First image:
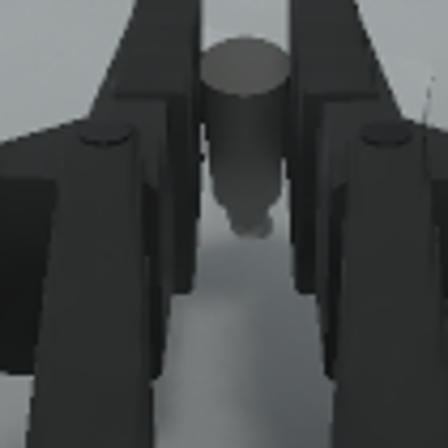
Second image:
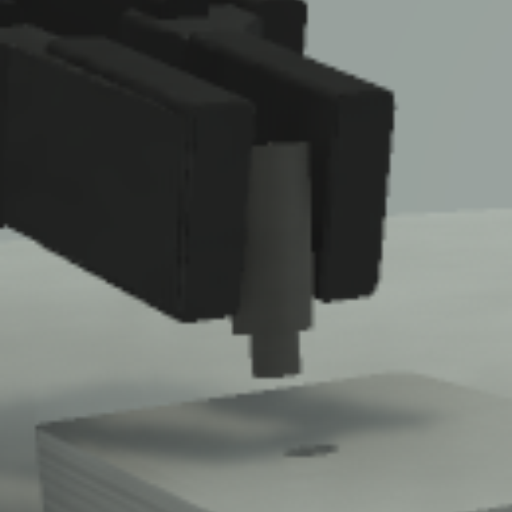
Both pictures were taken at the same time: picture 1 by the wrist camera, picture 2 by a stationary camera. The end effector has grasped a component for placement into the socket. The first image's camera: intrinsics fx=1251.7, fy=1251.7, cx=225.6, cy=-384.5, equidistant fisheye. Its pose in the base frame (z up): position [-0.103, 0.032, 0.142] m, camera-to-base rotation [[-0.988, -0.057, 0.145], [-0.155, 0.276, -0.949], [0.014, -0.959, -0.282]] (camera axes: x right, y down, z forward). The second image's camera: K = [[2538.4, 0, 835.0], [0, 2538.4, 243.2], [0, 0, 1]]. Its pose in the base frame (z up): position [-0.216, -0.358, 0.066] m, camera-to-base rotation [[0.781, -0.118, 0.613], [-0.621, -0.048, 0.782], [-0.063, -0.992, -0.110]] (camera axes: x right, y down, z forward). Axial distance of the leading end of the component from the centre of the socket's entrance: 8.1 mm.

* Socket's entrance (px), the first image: [252, 224]
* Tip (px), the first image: [247, 216]
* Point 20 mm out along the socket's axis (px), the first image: [255, 117]
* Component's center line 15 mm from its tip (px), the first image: [245, 134]
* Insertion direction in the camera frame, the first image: [-0.01, 0.96, 0.28]
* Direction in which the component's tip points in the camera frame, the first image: [0.02, 0.95, 0.32]
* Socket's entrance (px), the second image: [311, 451]
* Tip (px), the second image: [277, 375]
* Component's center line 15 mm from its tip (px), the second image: [266, 245]
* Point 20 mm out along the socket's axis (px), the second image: [295, 276]
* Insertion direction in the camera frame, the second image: [0.06, 0.99, 0.11]
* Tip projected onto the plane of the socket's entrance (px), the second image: [283, 444]
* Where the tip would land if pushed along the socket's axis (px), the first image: [246, 257]
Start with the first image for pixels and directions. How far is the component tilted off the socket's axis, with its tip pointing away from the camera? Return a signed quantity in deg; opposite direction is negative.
2
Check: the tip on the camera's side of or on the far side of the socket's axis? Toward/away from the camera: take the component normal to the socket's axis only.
Camera's side
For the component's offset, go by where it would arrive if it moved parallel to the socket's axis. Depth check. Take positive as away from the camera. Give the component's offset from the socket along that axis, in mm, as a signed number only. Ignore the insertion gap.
-6.7
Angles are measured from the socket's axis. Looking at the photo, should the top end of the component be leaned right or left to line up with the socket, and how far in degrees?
Right, 2°
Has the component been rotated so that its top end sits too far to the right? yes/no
no
